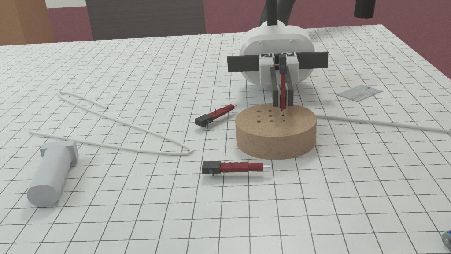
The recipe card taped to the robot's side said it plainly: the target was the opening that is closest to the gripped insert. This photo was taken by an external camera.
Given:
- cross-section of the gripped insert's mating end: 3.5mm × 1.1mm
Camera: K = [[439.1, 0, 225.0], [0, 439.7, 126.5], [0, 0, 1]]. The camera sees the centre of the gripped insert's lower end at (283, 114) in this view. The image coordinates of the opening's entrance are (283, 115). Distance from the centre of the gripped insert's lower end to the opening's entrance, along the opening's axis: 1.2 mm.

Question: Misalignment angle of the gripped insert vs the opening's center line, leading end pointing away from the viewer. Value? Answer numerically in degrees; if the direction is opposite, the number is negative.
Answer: 0.0

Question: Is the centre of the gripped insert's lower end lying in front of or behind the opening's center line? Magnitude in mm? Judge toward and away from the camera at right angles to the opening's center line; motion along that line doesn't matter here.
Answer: Can't tell exactly from this view: somewhere between 3 mm in front and 7 mm behind. I'd look again from closer, or from another side.

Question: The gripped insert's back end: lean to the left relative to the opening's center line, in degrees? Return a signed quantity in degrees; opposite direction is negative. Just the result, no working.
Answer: 0.0
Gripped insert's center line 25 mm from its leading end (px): (282, 89)
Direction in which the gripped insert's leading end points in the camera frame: [0.07, 0.90, 0.43]
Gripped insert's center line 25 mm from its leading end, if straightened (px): (282, 89)
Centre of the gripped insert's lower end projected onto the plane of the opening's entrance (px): (283, 115)
